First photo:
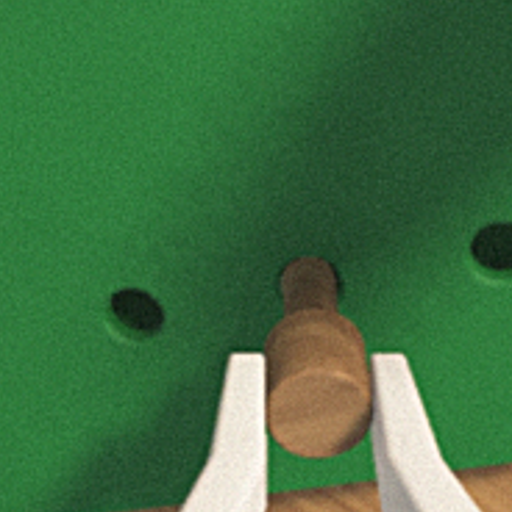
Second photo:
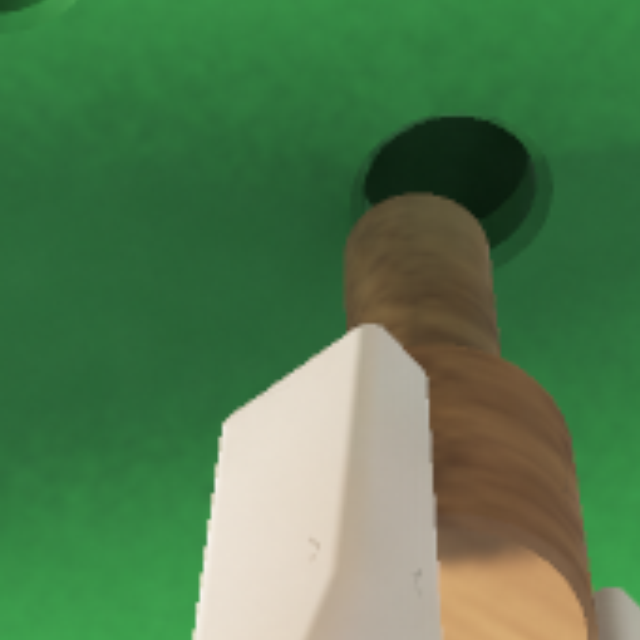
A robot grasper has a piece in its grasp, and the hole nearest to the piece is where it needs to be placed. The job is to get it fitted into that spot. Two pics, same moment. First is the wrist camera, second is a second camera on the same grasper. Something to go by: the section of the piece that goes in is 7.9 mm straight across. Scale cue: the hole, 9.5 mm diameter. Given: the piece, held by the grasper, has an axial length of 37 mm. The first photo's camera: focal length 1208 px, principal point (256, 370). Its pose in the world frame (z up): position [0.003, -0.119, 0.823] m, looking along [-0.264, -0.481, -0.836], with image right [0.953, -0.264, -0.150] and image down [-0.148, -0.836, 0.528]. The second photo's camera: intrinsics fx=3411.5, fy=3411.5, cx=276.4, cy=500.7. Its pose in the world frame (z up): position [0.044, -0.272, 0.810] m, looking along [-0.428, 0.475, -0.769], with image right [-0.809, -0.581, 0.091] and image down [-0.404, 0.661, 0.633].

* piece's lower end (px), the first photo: (308, 279)
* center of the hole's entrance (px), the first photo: (309, 286)
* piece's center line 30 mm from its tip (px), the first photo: (316, 388)
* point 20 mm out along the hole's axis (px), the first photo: (293, 353)
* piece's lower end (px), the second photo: (416, 258)
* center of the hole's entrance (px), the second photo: (451, 198)
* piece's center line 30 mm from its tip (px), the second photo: (438, 567)
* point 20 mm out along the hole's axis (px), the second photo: (503, 425)
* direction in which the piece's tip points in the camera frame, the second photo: [0.00, -0.54, 0.84]
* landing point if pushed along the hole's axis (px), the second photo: (409, 226)
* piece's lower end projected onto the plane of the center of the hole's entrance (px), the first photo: (310, 270)
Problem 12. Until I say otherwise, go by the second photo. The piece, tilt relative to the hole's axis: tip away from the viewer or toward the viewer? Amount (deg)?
away, 8 degrees
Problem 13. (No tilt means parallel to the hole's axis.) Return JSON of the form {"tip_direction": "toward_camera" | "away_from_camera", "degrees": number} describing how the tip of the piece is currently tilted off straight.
{"tip_direction": "away_from_camera", "degrees": 8}
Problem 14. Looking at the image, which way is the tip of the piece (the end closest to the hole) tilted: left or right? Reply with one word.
right
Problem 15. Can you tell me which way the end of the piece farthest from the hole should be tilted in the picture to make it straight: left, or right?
Right
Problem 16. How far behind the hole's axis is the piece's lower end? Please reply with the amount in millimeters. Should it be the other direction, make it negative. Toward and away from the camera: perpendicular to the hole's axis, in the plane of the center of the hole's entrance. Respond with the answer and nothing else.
1.2
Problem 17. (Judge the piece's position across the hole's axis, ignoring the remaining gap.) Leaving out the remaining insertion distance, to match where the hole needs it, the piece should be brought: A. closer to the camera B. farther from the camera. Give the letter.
A
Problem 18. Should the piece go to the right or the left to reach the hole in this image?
The right
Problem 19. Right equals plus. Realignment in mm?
2.5 mm
